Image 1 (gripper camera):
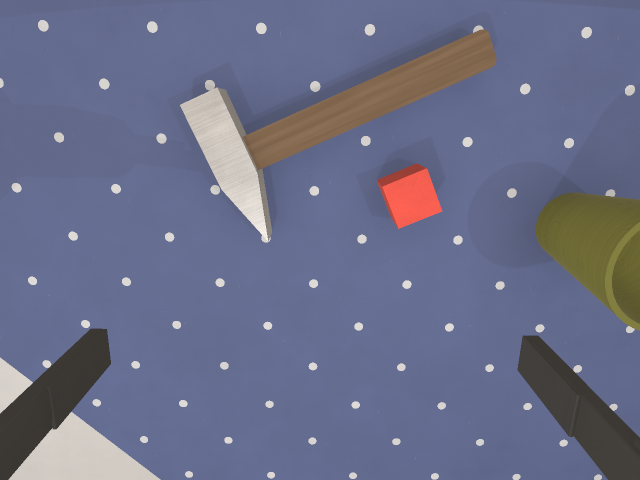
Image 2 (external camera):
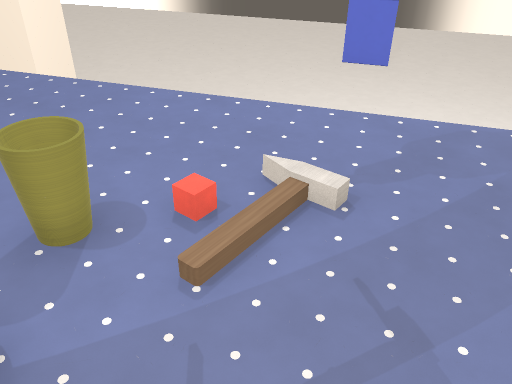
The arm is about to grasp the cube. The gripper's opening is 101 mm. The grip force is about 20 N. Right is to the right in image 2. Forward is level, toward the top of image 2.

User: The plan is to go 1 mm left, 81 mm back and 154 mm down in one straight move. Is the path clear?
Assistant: Yes.
